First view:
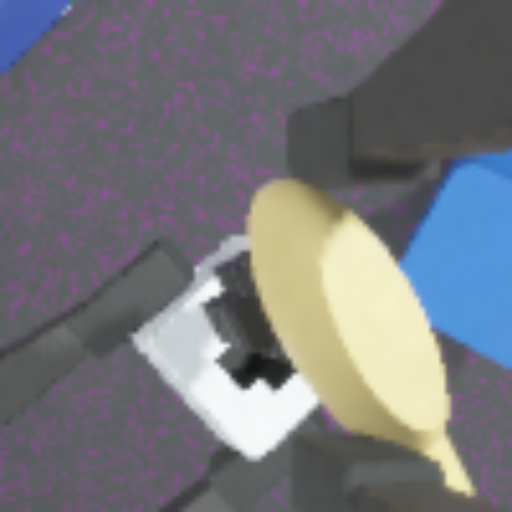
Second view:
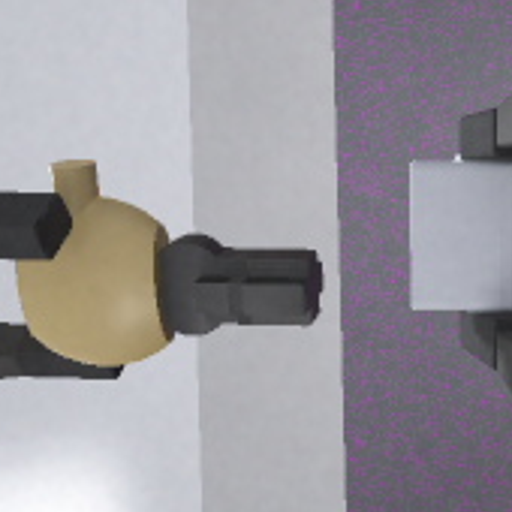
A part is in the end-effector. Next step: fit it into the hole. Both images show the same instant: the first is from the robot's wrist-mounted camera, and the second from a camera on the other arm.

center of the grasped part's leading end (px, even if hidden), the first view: (249, 299)
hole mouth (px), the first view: (261, 345)
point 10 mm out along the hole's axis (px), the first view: (276, 350)
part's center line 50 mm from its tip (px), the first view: (347, 319)
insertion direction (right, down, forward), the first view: [-0.28, 0.03, 0.96]
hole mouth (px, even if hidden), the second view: (421, 231)
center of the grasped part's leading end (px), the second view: (314, 287)
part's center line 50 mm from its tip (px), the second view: (91, 282)
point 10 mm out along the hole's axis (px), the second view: (375, 231)
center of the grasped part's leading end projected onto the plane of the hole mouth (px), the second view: (421, 288)
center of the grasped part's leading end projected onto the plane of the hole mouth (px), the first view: (217, 294)
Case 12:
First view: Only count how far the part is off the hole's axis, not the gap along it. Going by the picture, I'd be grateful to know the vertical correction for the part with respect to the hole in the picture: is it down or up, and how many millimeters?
Down, 9.2 mm
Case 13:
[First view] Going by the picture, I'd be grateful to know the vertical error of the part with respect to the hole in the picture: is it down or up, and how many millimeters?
Up, 9.2 mm
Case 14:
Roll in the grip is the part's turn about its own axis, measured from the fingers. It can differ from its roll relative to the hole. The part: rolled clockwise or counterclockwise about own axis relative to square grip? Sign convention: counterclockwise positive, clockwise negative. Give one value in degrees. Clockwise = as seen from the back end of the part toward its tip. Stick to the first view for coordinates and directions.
27
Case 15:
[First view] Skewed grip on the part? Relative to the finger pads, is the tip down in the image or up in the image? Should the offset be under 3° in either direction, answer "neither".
neither
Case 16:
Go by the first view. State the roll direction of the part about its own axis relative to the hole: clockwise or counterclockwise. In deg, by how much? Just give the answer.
clockwise, 14°
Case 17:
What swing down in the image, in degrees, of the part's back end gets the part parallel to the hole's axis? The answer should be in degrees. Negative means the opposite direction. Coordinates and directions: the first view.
-1
